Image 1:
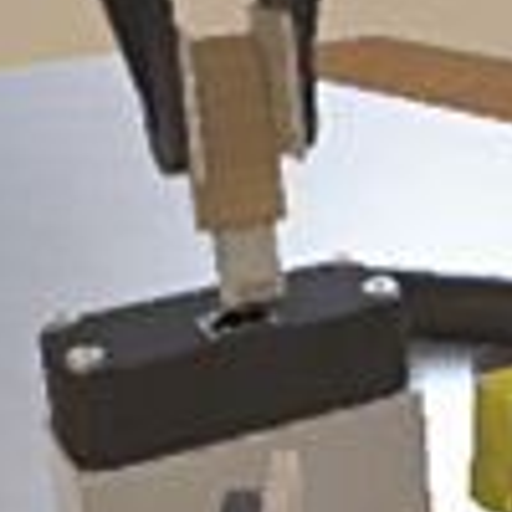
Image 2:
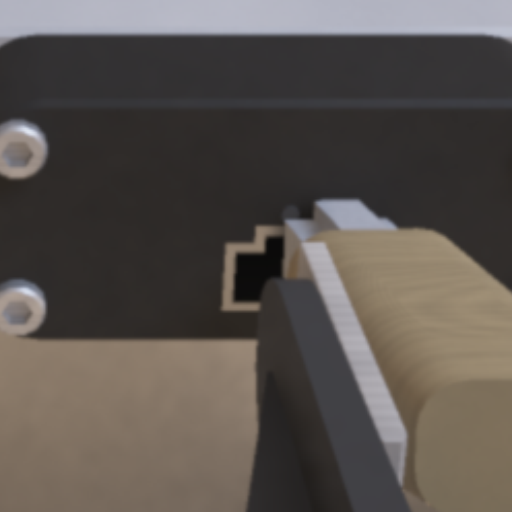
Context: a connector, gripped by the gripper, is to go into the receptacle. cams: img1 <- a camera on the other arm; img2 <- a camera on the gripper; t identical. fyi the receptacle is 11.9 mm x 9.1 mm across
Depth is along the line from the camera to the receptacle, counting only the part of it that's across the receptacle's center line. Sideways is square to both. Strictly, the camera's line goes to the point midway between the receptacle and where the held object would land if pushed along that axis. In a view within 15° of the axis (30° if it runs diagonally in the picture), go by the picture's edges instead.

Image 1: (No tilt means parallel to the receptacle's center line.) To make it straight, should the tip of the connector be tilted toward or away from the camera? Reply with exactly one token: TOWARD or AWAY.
AWAY

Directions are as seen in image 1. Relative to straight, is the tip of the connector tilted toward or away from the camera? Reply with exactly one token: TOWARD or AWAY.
TOWARD
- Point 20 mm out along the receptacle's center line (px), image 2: [319, 381]
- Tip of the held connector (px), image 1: [253, 300]
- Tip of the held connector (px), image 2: [334, 247]
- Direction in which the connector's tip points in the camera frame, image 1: [0.14, 0.99, 0.08]
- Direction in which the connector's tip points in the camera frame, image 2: [-0.03, -0.12, 0.99]

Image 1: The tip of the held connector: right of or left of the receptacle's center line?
Right

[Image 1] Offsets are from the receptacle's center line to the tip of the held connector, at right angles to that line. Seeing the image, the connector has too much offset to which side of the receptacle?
The right

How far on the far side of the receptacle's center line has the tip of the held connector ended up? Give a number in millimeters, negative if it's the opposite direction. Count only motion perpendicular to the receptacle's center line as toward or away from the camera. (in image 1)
+6

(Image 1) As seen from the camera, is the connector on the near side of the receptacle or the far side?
far
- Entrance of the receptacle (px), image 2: [284, 277]
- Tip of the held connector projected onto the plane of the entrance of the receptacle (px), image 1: [254, 306]

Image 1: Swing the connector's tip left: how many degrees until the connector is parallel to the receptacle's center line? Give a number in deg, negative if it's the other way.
+2

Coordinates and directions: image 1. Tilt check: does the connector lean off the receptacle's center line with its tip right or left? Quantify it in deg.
Right, 2°
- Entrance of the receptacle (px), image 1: [237, 320]
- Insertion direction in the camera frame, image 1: [0.07, 0.95, 0.31]
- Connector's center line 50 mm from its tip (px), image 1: [217, 50]
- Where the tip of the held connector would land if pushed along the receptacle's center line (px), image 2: [332, 240]
